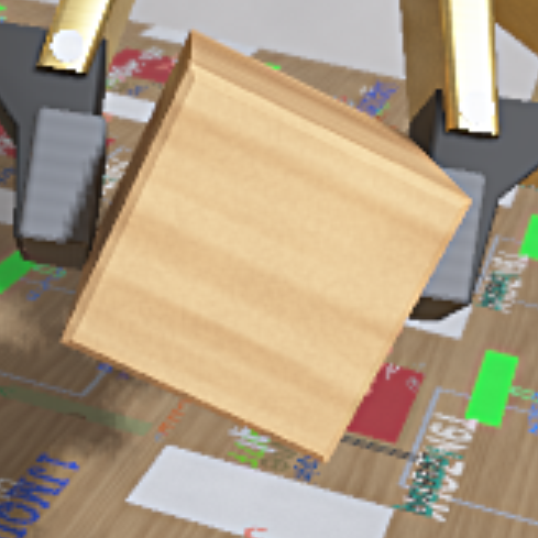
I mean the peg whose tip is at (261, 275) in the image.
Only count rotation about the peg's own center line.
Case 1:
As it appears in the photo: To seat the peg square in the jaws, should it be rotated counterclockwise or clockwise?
counterclockwise

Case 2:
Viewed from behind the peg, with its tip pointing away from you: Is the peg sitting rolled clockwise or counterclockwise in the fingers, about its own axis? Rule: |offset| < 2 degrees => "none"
counterclockwise

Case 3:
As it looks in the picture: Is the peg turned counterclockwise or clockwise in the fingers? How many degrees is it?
clockwise, 17 degrees

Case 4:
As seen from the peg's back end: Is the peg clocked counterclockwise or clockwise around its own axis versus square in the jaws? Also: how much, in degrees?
counterclockwise, 17 degrees
